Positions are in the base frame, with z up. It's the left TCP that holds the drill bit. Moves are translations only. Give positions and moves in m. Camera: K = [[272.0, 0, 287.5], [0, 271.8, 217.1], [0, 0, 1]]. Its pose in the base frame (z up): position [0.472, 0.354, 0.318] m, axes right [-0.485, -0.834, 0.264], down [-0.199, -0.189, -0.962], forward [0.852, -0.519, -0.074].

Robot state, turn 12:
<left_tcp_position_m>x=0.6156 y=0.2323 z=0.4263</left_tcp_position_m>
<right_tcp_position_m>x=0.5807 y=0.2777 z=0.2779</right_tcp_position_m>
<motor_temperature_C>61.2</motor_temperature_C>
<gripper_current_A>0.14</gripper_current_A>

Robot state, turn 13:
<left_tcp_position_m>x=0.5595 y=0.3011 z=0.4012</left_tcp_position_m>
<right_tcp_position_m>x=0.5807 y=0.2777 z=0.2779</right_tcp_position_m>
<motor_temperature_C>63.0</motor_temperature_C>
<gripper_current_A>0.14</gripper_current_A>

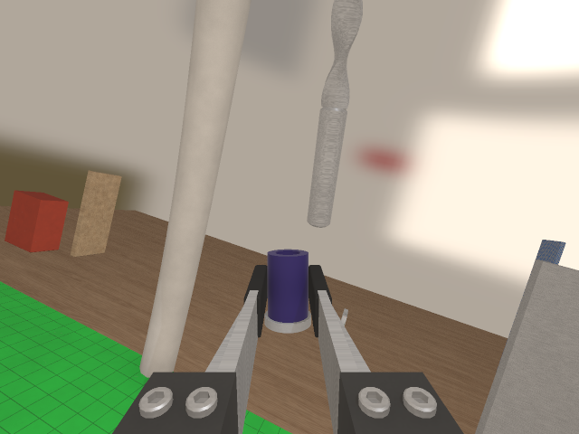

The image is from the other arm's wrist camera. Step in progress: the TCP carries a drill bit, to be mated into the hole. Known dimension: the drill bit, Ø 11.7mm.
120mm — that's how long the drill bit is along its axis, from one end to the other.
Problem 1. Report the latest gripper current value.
0.14 A
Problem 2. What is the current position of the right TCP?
x=0.5807 y=0.2777 z=0.2779
